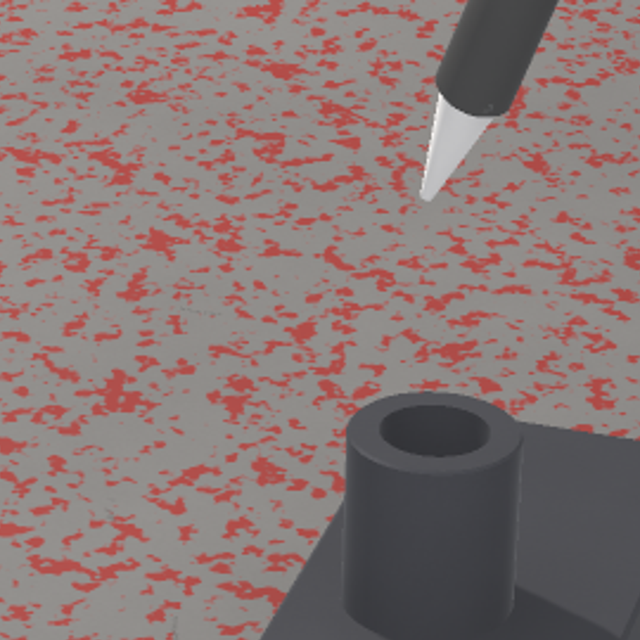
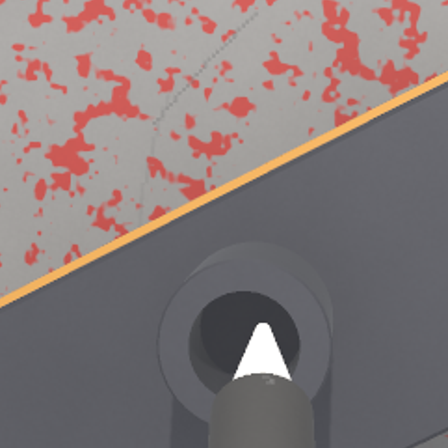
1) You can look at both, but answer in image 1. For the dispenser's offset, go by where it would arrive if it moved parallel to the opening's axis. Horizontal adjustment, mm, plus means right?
3 mm

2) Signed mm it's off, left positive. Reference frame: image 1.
3 mm

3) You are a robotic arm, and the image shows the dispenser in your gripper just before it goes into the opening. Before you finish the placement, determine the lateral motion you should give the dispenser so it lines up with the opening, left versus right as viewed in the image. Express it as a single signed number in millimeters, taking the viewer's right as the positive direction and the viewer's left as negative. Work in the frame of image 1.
+3 mm

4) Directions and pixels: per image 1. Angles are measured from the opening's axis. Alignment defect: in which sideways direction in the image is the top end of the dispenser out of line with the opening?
Right

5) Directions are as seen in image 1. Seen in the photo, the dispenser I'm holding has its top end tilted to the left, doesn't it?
No

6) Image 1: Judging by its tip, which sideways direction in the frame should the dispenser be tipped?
Right

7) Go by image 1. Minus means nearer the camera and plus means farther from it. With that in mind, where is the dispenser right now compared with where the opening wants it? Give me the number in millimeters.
+8 mm

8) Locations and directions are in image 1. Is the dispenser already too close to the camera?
No

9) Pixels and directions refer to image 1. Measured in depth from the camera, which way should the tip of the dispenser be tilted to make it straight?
Toward the camera

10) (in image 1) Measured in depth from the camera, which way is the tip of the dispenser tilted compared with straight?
Away from the camera

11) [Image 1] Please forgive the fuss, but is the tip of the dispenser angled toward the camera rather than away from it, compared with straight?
No
